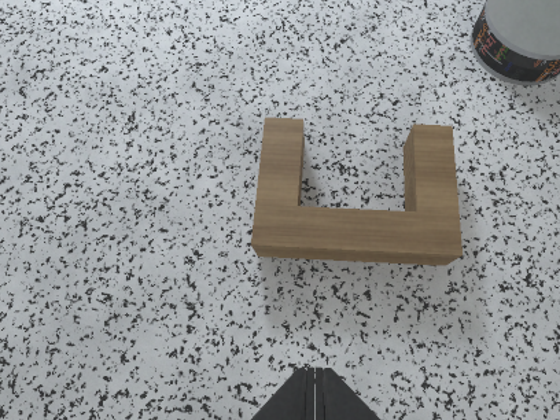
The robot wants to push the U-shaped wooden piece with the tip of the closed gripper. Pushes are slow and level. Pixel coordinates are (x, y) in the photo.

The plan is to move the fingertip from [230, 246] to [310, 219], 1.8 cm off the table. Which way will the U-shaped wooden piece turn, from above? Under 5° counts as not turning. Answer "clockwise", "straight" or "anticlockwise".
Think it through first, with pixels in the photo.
In the photo, it goes mostly right.
The center of mass is at [354, 204].
The push's line passes through the center of mass.
Pushing right, through the center of mass, slides it with almost no turn.
Answer: straight
